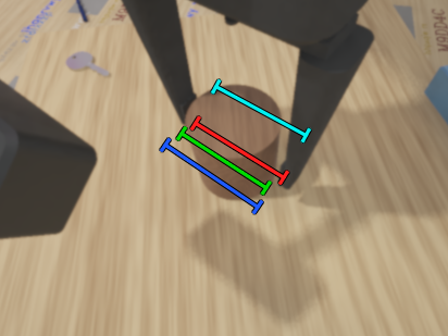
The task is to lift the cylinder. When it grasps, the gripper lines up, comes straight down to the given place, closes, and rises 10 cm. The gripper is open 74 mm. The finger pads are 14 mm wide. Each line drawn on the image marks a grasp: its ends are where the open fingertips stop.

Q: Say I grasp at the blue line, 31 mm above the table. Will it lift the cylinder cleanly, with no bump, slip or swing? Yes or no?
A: No
